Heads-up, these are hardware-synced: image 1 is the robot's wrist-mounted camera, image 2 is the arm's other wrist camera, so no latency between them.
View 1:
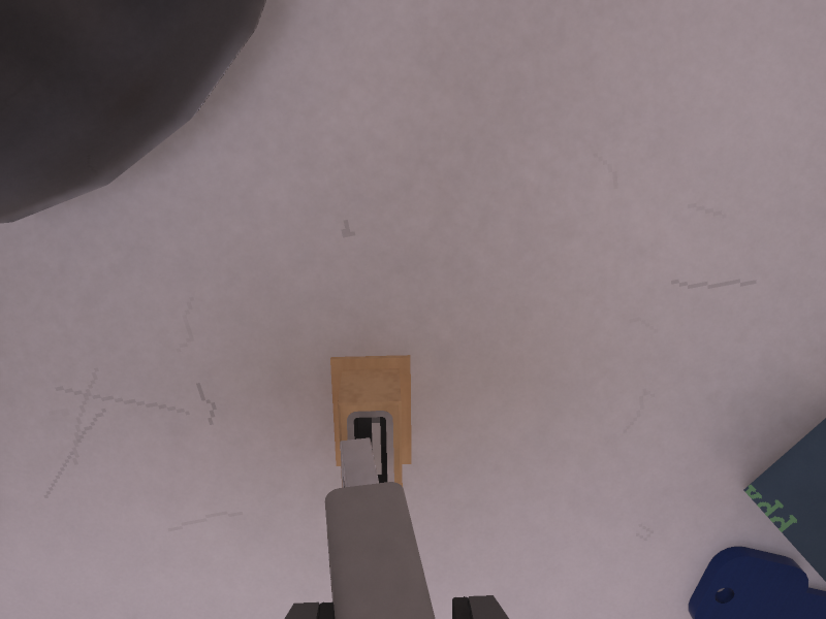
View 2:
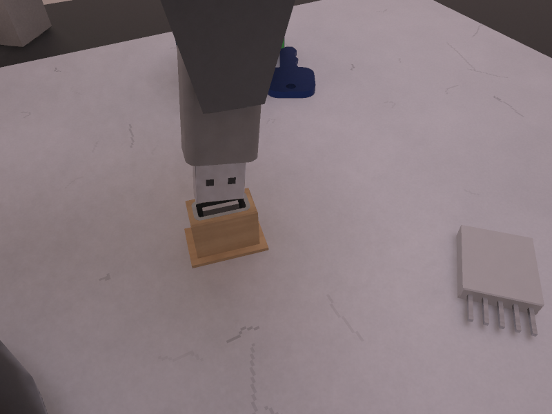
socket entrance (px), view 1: [371, 452]
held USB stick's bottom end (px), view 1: [356, 469]
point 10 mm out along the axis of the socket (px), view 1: [369, 488]
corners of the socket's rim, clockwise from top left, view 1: [353, 417], [386, 416], [387, 485], [356, 486]
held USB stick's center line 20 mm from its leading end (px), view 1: [373, 576]
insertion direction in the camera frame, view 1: [-0.04, -0.32, 0.94]
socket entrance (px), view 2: [220, 205]
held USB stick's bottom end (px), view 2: [218, 196]
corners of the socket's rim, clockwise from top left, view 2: [195, 204], [241, 194], [246, 207], [198, 217]
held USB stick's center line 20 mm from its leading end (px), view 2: [219, 122]
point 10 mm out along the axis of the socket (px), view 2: [216, 177]
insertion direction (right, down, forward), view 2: [0.01, 0.70, 0.71]
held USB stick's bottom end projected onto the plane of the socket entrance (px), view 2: [221, 211]
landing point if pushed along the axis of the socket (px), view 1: [357, 450]
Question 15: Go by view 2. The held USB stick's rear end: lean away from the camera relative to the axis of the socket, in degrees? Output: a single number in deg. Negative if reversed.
9
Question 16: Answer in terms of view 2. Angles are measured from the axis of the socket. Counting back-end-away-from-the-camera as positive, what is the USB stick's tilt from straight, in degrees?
9 degrees
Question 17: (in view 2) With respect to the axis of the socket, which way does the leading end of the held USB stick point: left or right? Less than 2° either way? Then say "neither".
left
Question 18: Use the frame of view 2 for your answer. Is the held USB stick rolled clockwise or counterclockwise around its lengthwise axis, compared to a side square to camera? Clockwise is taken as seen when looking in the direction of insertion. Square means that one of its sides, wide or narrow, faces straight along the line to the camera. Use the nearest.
counterclockwise
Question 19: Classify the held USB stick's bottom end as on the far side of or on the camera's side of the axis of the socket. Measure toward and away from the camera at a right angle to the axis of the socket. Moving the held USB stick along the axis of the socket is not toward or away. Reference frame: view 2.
camera's side
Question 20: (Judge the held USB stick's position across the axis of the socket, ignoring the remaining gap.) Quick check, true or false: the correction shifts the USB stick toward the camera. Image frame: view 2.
False
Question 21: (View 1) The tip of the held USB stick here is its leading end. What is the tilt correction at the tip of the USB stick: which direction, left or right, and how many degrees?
Right, 9°
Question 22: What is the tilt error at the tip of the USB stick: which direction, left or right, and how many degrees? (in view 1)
Left, 9°
